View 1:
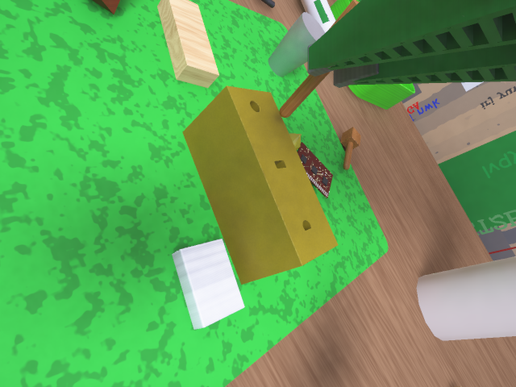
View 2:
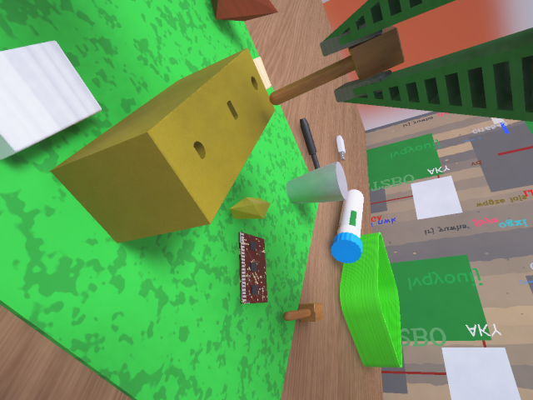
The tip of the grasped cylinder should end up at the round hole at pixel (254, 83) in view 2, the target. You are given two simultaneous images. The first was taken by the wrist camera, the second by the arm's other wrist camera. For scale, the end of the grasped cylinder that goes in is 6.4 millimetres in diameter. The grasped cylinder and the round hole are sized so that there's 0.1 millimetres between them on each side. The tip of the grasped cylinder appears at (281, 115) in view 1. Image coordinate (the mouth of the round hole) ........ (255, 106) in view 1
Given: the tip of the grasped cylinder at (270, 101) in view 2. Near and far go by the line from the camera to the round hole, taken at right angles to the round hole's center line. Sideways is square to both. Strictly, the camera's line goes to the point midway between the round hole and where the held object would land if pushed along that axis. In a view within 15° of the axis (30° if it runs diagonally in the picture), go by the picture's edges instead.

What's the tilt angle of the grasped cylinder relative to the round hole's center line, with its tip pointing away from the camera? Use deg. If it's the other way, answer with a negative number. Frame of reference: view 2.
-8
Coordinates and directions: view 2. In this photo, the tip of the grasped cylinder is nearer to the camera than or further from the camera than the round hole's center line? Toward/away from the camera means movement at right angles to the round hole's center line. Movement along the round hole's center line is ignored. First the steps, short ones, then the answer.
View 2: tip at (270, 101), round hole at (254, 83)
View 1: tip at (281, 115), round hole at (255, 106)
Let g be the gap along the axis, d the offset away from view 2's camera, and s the offset downward in view 2
s ≈ 10.3 mm
In view 2 it looks 3.8 mm out along the axis: 0.93 g + 0.38 d - 0.01 s = 3.8
In view 1 it looks 12.6 mm across the axis (down is positive): -0.75 d + 0.66 s = 12.6
Solving: g = 7.4 mm, d = -7.7 mm
=> nearer
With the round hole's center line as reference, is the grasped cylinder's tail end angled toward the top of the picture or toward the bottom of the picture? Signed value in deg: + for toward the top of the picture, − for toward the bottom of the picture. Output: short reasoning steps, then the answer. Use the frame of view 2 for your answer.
Tip at (270, 101)
50 mm back along its center line: (374, 52)
If it were straight, that would be at (376, 61)
The difference has a component of 8.8 px toward the top of the picture
At about 2.51 px/mm, that's 8.8 / 2.51 = 3.5 mm
Its tail end leans asin(3.5 / 50) = 4° that way, so its tip points toward the bottom of the picture
=> 4
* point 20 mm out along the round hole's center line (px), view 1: (281, 83)
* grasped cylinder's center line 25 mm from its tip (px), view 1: (313, 80)
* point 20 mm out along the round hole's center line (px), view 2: (291, 68)
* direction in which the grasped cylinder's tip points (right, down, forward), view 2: [-0.89, 0.31, 0.32]
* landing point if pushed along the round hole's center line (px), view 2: (256, 106)
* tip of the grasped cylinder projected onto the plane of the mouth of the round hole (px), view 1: (272, 123)
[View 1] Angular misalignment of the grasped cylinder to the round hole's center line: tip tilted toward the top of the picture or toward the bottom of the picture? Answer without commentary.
down
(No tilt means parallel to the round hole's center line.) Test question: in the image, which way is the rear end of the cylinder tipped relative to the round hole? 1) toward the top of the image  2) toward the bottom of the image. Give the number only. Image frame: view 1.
1
